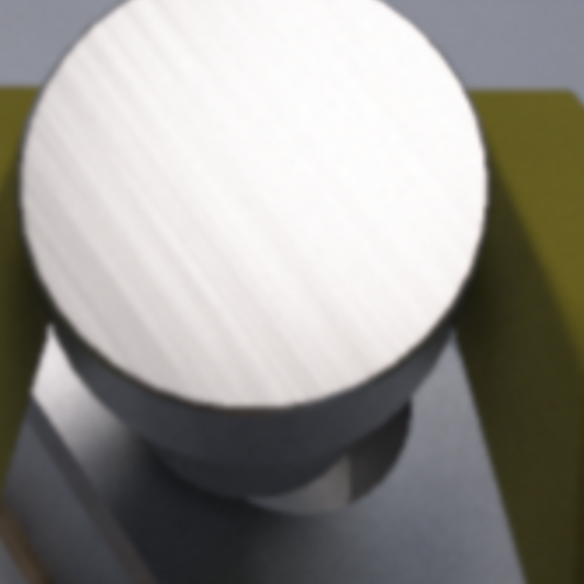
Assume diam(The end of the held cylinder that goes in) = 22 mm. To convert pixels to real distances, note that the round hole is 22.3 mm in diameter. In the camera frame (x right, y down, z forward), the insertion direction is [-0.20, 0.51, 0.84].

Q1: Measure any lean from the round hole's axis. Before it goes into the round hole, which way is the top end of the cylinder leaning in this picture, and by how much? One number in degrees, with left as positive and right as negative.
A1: 11°
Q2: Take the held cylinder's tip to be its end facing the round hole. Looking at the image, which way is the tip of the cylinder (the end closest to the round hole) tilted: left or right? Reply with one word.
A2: right
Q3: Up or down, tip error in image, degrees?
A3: Up 6°
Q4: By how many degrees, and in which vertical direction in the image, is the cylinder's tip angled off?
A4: 6° up
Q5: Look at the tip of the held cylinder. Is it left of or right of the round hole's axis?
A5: left
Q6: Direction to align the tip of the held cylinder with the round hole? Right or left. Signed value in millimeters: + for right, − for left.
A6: 5
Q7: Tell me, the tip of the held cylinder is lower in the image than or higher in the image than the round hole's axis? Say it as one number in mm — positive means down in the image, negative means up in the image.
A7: 0
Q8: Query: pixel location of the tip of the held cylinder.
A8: (251, 375)
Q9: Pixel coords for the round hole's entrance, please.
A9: (297, 393)
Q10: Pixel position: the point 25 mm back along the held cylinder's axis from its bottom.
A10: (252, 300)
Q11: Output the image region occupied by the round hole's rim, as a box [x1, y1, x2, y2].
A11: [179, 282, 412, 513]
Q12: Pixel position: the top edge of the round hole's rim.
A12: (296, 281)
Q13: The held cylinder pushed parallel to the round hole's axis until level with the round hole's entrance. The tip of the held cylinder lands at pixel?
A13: (243, 389)
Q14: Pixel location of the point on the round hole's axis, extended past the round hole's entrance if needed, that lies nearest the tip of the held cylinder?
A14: (306, 380)
